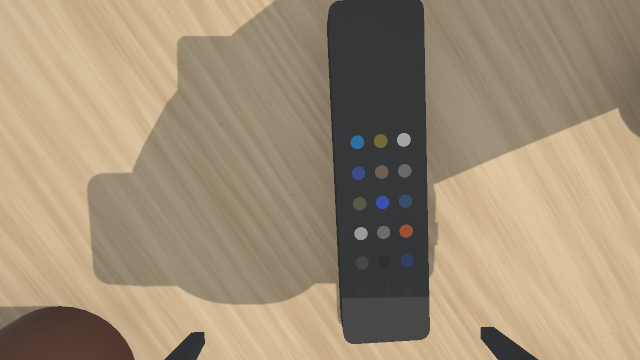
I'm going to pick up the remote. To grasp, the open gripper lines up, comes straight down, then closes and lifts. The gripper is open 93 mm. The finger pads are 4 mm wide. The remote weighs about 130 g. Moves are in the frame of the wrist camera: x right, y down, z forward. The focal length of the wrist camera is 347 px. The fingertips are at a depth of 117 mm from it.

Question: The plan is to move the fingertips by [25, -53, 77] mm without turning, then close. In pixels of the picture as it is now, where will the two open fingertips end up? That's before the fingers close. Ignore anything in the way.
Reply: [295, 180] and [461, 178]

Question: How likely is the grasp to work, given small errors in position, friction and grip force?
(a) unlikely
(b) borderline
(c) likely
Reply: c

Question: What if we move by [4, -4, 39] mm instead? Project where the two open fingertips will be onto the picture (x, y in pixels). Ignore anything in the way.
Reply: [243, 288] and [450, 285]

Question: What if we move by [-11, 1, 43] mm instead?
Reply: [211, 297] and [414, 293]

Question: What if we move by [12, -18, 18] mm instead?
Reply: [252, 270] and [489, 266]

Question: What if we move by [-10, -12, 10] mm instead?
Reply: [186, 290] and [440, 286]
